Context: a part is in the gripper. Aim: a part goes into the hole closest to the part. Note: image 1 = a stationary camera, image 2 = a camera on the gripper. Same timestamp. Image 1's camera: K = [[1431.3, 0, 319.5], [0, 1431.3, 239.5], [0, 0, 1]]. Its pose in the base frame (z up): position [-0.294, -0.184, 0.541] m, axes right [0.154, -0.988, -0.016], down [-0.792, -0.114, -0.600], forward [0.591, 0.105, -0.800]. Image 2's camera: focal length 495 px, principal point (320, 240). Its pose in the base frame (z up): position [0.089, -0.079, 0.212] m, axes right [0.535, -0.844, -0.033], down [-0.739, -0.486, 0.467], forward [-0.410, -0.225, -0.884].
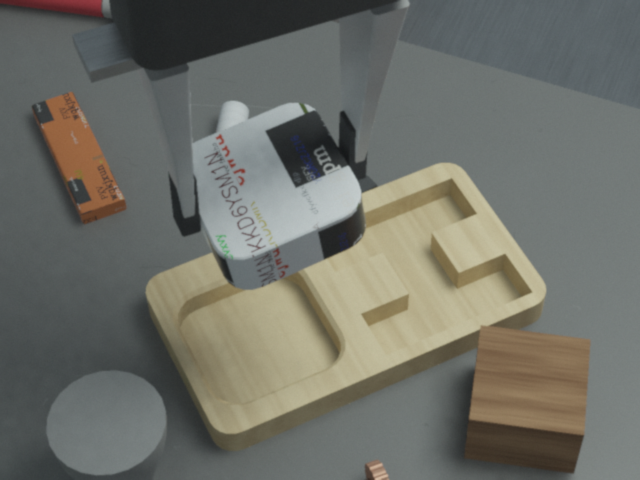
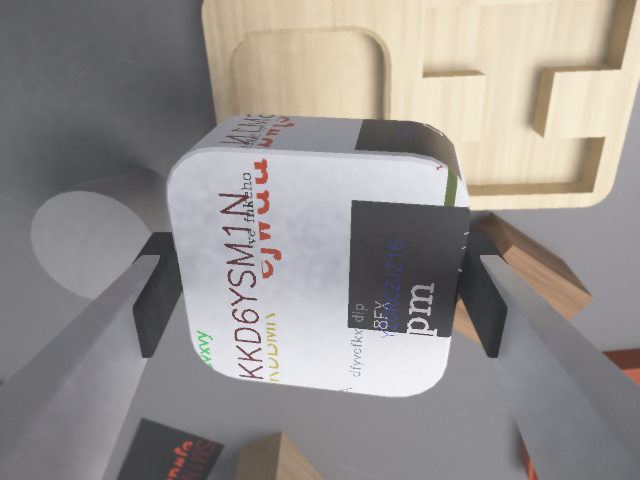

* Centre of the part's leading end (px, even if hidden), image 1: (276, 211)
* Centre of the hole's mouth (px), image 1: (258, 329)
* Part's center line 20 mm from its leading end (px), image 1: (268, 182)
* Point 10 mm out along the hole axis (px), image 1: (257, 316)
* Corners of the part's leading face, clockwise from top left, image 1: (182, 186), (313, 130), (373, 237), (235, 298)
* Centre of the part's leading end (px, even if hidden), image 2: (328, 234)
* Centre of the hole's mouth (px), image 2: (309, 115)
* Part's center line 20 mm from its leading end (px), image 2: (314, 279)
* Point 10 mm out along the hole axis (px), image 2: (308, 122)
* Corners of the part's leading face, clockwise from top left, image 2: (203, 114), (463, 125), (433, 335), (228, 314)
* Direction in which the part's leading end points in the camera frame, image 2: [0.16, -0.49, 0.86]
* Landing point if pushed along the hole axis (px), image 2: (332, 134)
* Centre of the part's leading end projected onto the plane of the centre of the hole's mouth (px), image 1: (284, 335)
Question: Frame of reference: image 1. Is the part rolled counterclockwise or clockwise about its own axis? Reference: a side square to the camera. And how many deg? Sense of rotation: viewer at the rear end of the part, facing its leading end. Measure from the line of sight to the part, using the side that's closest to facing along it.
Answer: Counterclockwise, 11 degrees
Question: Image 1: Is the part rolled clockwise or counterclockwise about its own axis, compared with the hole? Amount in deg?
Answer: Clockwise, 3 degrees
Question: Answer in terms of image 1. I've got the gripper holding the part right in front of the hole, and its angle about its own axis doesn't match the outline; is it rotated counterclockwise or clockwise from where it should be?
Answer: It's rotated 3° clockwise from where it should be.
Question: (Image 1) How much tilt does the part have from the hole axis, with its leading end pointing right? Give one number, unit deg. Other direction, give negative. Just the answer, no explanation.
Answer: +6
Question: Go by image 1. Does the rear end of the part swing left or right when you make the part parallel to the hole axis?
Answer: Right
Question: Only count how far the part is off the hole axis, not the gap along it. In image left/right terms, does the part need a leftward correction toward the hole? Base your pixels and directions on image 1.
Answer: Yes
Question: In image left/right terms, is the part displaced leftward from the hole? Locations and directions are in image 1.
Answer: No
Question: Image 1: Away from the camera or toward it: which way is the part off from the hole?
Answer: toward
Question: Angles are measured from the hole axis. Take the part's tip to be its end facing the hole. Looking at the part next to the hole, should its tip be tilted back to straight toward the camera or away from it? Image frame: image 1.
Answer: Its tip should be tilted back toward the camera.
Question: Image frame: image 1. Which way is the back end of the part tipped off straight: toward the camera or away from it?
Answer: The back end is tipped toward the camera.
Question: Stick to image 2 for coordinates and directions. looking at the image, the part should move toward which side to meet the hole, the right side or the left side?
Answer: the left side
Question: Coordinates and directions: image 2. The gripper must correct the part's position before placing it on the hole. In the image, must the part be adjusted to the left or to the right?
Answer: To the left
